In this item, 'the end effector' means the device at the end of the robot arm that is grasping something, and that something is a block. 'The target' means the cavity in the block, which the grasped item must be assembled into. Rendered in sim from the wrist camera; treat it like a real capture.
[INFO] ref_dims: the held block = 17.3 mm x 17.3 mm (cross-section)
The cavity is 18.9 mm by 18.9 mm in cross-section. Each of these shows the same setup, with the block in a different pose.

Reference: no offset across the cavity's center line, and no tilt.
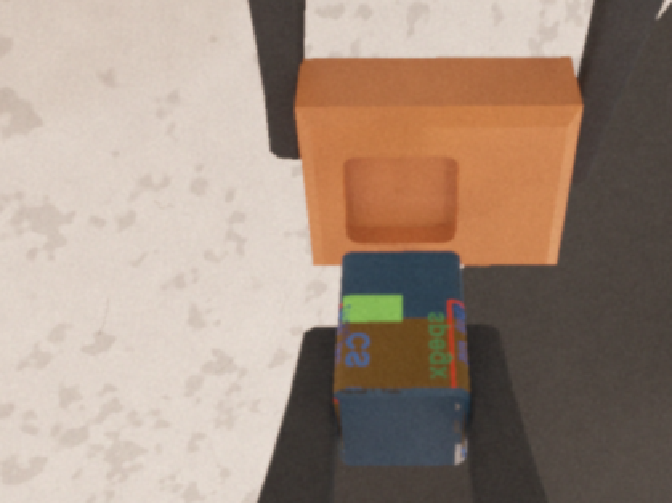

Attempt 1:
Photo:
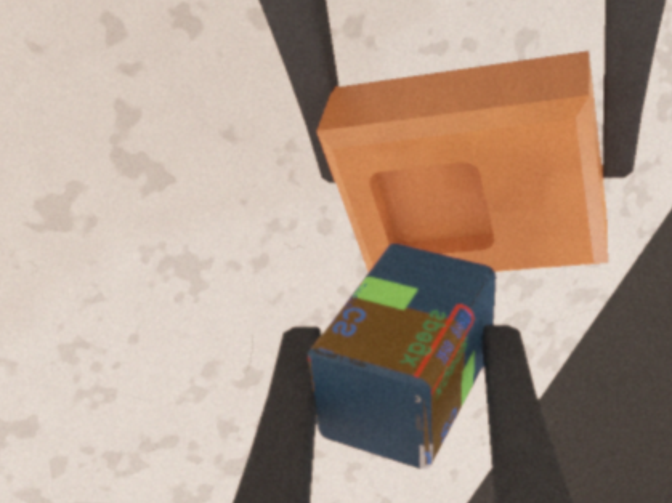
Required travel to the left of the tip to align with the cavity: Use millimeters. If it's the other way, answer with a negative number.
+3.9
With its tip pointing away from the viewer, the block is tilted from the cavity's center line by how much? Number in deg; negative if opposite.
+2.6
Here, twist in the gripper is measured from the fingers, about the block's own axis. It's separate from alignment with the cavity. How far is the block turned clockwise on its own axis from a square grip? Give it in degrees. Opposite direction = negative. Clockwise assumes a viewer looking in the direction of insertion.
-0.9
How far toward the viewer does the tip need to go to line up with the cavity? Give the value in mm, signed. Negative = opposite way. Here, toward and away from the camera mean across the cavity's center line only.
-2.6
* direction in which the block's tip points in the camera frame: [0.39, -0.60, 0.69]
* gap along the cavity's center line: 22.7 mm

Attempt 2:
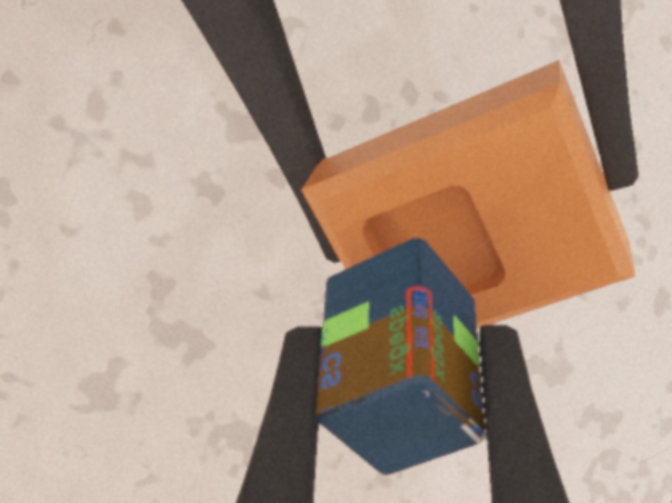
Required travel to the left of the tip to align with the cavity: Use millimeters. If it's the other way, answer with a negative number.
-3.3
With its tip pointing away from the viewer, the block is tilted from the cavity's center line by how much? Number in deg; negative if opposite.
-15.8
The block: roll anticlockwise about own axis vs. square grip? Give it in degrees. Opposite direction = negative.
+31.7
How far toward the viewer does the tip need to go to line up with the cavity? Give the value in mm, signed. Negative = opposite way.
+1.3
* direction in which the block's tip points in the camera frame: [-0.01, -0.74, 0.67]
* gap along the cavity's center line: 12.2 mm

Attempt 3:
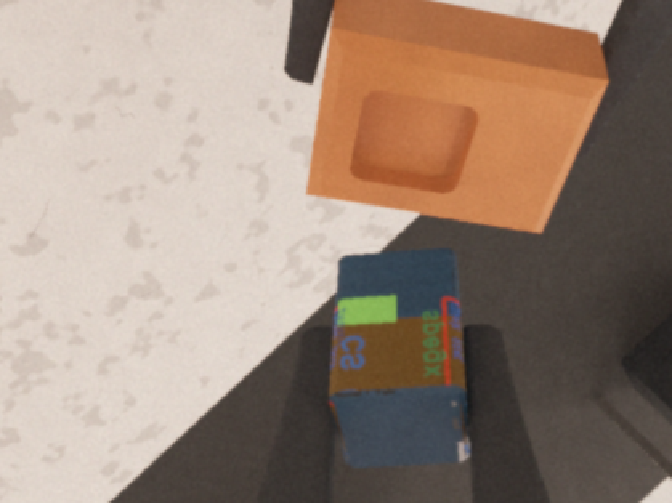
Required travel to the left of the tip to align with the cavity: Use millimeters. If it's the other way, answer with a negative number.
-1.1
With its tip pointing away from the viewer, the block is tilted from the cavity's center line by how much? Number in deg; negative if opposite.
+1.5
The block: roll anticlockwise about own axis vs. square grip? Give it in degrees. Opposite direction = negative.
+4.8
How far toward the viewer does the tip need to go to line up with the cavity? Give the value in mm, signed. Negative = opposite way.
+5.5
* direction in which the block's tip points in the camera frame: [-0.01, -0.74, 0.67]
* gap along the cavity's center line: 27.5 mm

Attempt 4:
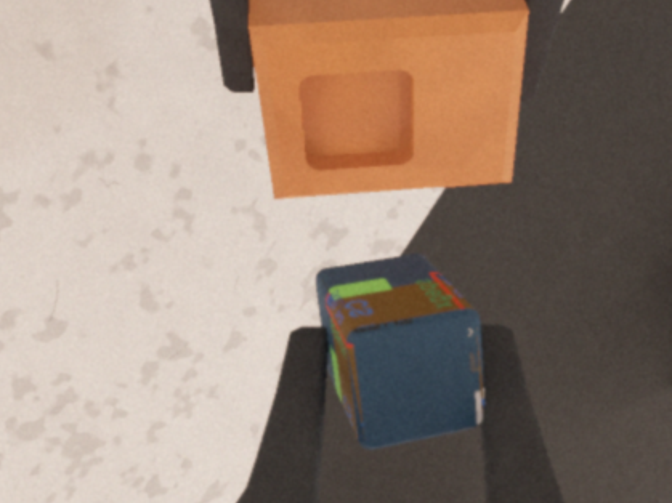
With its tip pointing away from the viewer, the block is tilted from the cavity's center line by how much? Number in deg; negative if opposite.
+24.4
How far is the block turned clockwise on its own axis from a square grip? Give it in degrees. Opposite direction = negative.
-4.6
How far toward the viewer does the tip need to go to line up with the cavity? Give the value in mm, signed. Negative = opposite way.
+12.1
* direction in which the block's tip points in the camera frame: [-0.25, -0.34, 0.90]
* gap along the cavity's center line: 33.1 mm

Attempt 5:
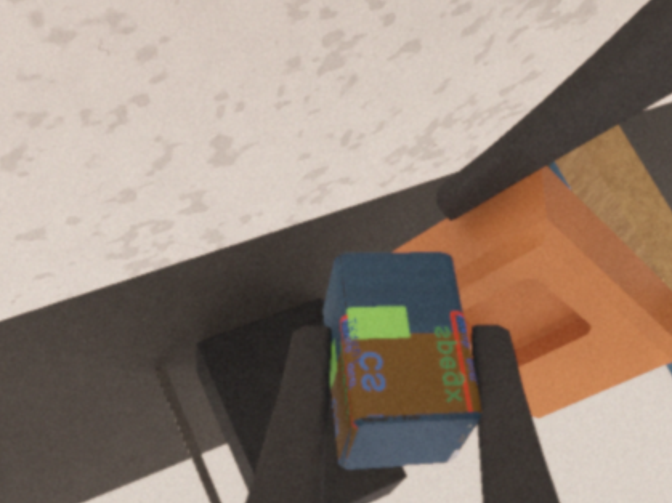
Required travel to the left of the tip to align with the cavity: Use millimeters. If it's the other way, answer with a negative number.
-21.5
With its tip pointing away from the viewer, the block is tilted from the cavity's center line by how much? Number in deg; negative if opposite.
-11.0
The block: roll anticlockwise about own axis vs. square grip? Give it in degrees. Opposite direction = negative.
-11.2
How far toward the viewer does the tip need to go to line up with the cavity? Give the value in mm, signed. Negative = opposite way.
-21.7
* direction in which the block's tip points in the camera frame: [-0.14, -0.86, 0.48]
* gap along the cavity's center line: 9.2 mm

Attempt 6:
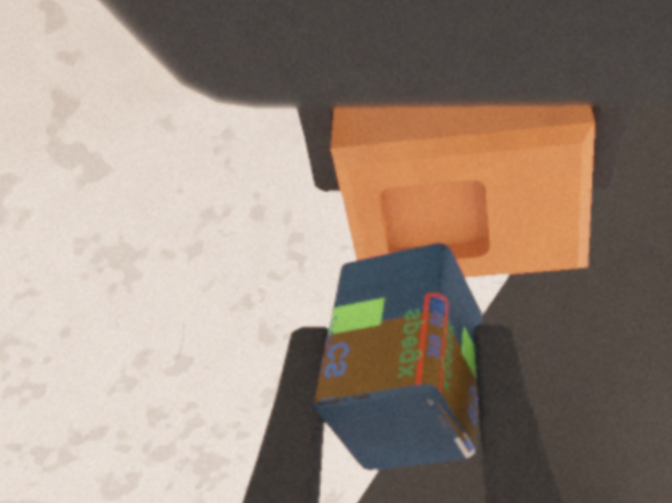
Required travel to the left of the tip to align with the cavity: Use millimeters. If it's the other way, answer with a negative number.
-4.1
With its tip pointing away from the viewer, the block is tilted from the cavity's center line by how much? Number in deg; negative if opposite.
-0.8
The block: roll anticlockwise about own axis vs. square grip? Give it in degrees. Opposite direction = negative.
+21.6
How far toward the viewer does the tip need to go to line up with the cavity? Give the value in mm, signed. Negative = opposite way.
-11.8
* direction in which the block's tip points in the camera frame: [0.09, -0.76, 0.65]
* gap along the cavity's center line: 26.9 mm

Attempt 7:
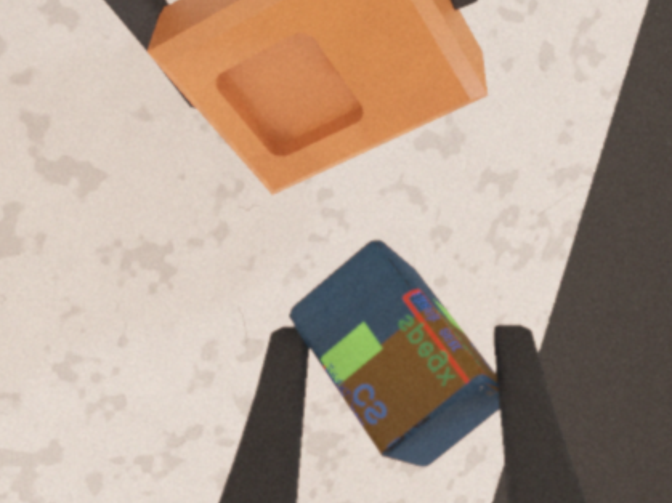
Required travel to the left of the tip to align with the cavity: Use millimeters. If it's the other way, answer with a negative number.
+12.3
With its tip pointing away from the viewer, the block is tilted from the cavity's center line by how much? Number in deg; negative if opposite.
-7.7
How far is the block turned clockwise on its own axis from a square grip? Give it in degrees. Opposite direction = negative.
-24.5
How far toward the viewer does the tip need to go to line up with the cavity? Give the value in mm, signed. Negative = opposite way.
+8.9
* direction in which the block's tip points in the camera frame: [-0.54, -0.73, 0.41]
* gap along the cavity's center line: 33.6 mm
